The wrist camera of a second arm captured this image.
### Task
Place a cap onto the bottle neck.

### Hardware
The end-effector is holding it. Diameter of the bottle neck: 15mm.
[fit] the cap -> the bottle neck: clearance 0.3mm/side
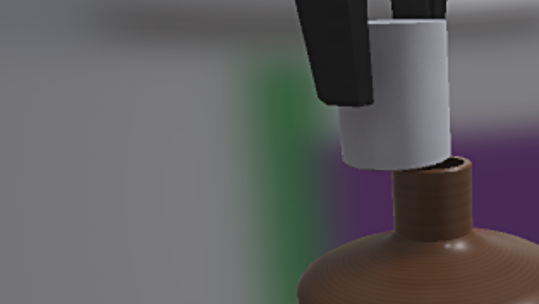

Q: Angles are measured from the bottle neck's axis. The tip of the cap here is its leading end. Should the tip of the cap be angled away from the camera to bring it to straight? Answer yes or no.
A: no

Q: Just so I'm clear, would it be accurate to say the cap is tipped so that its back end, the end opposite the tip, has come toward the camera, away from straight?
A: Yes

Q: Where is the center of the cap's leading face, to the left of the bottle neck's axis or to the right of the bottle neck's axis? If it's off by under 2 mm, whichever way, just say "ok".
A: left

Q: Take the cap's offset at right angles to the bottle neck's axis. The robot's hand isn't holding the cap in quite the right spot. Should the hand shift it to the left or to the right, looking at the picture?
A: It should shift it to the right.

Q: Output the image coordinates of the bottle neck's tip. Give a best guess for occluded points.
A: (431,162)

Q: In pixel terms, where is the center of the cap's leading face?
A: (397,156)

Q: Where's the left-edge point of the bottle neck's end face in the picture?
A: (391,163)

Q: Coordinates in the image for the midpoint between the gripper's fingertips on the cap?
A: (386,94)

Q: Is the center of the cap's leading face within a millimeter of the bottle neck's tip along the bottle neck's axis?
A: yes

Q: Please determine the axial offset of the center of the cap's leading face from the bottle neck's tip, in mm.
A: 1 mm

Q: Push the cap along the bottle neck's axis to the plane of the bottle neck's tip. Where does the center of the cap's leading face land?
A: (397,161)

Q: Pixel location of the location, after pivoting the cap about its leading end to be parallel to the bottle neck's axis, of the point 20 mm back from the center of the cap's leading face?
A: (392,47)

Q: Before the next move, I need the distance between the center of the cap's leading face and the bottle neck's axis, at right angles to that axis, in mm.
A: 7 mm
